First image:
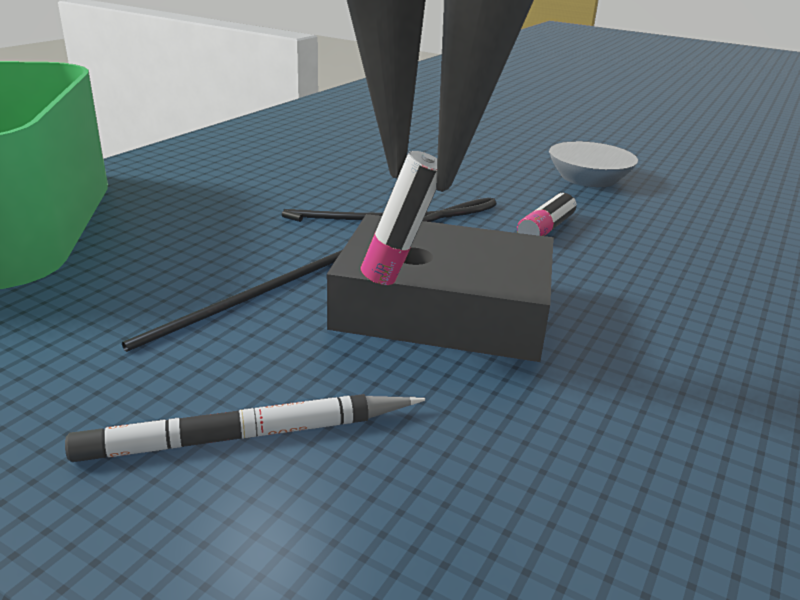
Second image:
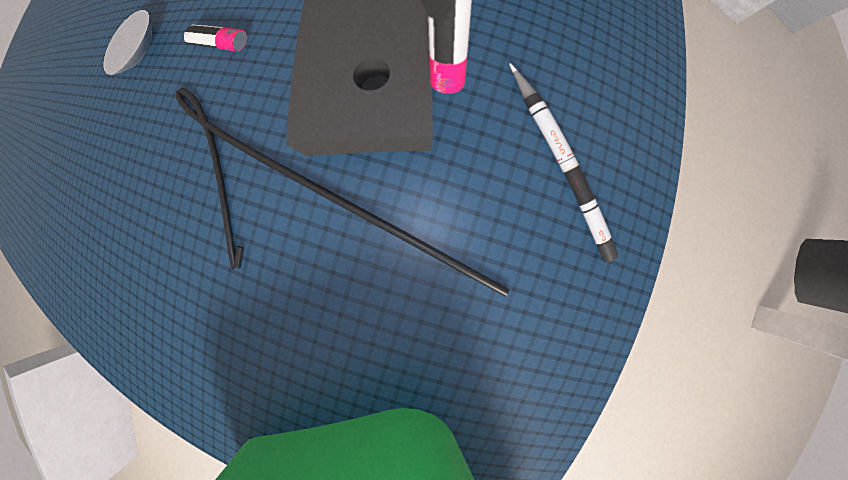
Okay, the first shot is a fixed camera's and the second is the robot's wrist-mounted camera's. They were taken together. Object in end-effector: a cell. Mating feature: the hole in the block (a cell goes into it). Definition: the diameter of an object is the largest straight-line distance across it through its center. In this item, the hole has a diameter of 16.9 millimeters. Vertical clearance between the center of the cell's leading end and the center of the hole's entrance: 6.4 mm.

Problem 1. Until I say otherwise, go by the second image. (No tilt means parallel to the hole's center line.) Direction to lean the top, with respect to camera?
Toward the camera.

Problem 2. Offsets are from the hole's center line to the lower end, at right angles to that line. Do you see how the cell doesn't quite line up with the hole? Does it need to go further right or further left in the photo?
It needs to go further left.

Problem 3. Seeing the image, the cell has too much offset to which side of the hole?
The right

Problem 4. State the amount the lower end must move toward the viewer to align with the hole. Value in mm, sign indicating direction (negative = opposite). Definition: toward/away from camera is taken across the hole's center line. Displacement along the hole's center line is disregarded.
-11

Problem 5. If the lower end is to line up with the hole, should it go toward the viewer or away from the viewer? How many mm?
11 mm away
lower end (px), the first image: (378,274)
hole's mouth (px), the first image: (413,255)
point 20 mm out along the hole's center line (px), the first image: (416,212)
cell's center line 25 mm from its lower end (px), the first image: (401,219)
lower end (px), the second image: (447,81)
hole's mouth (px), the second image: (371,74)
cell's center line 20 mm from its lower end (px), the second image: (448,45)
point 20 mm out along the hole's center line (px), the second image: (363,52)
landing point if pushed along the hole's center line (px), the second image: (446,87)
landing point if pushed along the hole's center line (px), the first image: (377,289)
